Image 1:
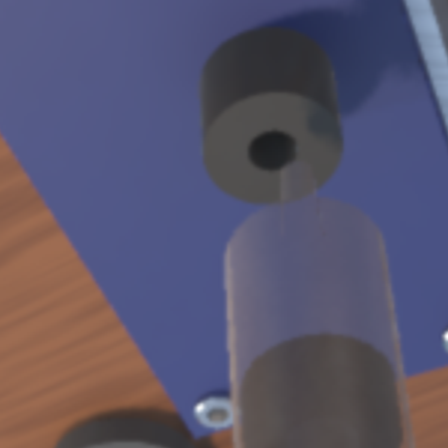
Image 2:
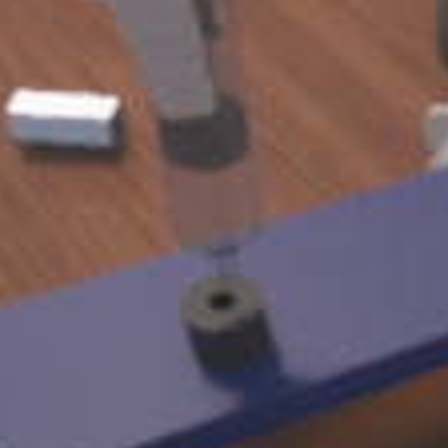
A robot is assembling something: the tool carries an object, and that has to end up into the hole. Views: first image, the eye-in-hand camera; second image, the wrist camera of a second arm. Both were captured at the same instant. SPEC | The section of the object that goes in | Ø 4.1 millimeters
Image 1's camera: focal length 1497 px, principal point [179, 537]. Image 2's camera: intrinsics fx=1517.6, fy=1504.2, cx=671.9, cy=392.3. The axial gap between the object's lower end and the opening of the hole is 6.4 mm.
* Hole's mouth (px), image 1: [272, 151]
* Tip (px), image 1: [296, 174]
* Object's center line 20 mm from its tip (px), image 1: [310, 312]
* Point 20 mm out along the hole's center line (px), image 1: [285, 288]
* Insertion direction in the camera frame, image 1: [-0.03, -0.81, 0.59]
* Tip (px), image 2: [229, 281]
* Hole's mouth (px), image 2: [222, 301]
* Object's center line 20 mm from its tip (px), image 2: [214, 192]
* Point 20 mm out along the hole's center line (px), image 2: [202, 216]
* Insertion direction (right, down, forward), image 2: [-0.05, 0.68, 0.74]
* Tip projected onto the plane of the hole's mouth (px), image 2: [235, 307]
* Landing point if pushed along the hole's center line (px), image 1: [292, 132]
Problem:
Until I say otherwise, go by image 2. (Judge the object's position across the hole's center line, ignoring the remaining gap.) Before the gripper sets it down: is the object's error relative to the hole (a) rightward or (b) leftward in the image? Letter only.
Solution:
a
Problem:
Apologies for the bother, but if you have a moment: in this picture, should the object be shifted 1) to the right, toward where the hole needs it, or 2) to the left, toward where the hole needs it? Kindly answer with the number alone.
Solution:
2
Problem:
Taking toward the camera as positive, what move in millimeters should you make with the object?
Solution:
-2.3 mm
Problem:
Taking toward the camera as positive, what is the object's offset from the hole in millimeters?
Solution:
2.3 mm
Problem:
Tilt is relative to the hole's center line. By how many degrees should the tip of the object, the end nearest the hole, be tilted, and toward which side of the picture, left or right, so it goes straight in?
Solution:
2° to the right
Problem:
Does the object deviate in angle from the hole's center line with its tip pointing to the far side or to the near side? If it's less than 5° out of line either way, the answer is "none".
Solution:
none
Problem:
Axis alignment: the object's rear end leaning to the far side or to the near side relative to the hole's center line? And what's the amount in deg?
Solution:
0°
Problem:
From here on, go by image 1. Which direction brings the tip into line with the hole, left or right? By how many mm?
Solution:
2.1 mm left
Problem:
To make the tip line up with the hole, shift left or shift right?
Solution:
Left
